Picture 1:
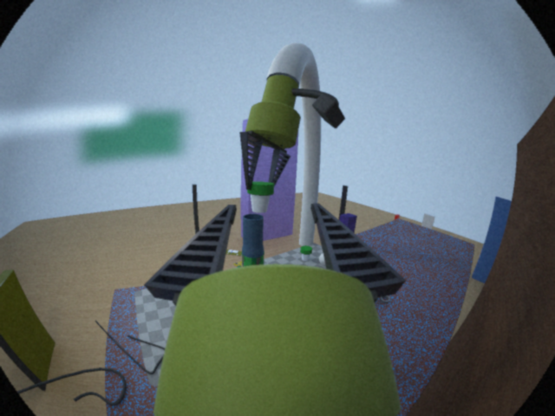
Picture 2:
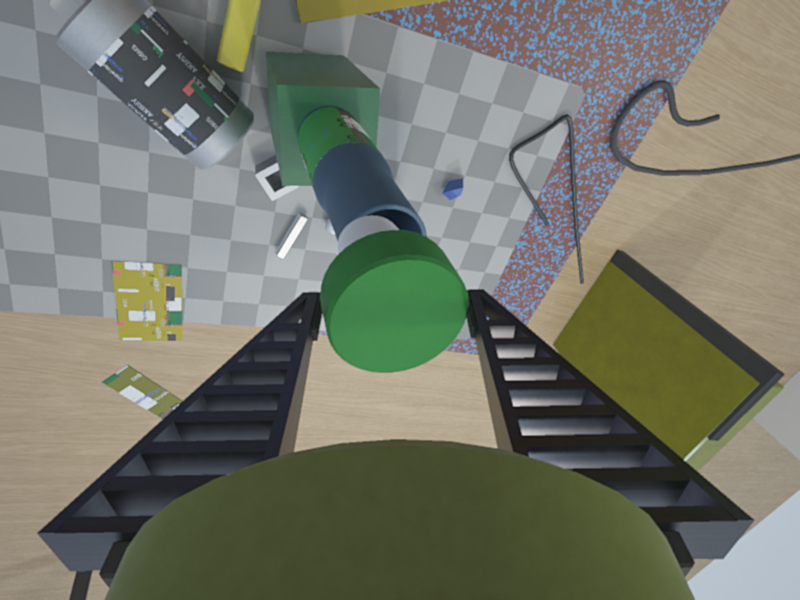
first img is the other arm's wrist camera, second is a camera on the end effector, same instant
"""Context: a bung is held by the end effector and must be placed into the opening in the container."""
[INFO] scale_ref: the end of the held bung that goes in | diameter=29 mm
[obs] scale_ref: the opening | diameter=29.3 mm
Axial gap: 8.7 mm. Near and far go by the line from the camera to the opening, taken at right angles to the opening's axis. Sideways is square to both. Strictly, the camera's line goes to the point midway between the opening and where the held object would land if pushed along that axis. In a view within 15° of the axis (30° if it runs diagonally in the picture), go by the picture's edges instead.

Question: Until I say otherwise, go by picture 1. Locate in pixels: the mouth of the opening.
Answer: (253, 216)
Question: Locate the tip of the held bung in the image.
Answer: (259, 211)
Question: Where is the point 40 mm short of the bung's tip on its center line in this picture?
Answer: (260, 185)
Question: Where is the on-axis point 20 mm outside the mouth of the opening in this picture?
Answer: (253, 204)
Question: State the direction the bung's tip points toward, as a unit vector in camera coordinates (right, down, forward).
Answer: [-0.07, 0.97, 0.24]
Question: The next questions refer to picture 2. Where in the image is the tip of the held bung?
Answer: (369, 245)
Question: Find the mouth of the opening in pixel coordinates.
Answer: (385, 245)
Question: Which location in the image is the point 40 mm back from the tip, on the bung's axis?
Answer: (397, 313)
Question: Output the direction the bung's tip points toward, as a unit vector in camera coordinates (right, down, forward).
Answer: [-0.24, -0.56, 0.79]
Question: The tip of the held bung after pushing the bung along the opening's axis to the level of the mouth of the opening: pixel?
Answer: (363, 233)
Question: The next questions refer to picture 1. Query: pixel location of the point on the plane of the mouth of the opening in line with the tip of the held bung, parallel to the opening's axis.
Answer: (259, 216)
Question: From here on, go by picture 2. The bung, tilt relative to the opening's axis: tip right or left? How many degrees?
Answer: Right, 1.5°
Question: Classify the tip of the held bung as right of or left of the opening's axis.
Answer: Left
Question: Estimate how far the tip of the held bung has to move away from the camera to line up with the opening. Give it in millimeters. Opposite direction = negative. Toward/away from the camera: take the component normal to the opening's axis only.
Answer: +8.6
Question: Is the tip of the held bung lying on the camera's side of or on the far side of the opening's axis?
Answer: Camera's side
